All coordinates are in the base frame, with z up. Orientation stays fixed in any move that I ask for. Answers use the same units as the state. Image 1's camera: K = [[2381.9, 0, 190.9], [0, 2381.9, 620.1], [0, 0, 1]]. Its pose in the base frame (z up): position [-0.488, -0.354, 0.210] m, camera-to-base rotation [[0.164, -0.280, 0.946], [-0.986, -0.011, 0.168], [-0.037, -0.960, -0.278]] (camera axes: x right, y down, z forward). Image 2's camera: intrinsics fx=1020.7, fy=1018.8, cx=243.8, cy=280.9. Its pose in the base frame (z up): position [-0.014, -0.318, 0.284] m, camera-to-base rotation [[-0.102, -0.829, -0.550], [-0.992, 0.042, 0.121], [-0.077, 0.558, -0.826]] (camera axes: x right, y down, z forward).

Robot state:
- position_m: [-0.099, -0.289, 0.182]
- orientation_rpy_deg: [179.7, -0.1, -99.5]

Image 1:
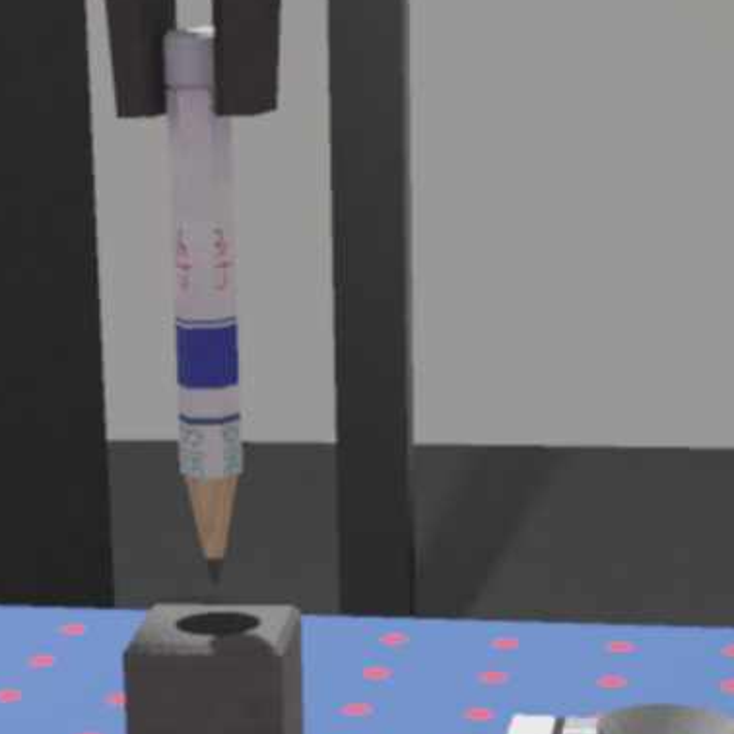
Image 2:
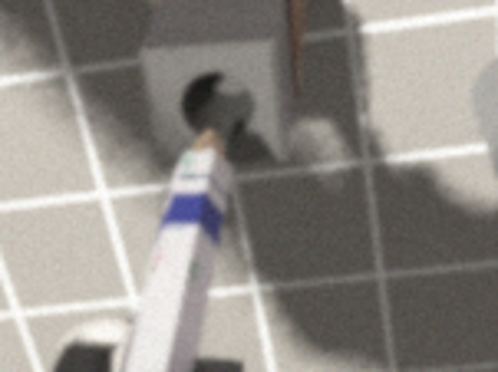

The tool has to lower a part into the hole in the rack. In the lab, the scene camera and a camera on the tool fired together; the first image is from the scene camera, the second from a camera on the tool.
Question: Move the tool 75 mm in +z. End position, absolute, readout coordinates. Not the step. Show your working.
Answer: Now at [-0.099, -0.289, 0.182]
Move by [0.000, 0.000, 0.075]
x: -0.099 + 0.000 = -0.099
y: -0.289 + 0.000 = -0.289
z: 0.182 + 0.075 = 0.257
Answer: [-0.099, -0.289, 0.257]
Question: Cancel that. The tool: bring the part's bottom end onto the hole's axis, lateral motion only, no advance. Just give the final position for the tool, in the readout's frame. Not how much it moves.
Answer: [-0.098, -0.289, 0.182]
